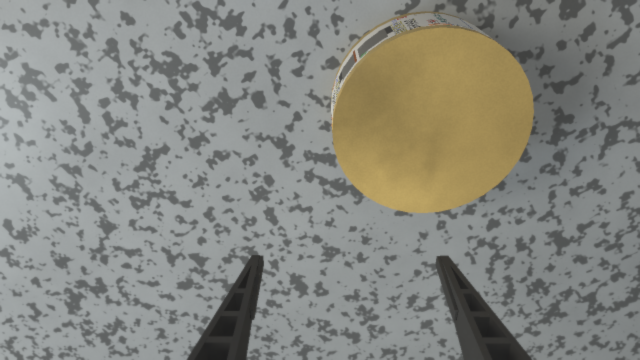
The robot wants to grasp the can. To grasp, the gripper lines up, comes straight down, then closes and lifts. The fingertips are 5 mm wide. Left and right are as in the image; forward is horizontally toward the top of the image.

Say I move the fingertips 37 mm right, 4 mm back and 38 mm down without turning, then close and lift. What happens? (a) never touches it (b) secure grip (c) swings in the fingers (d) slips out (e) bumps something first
a
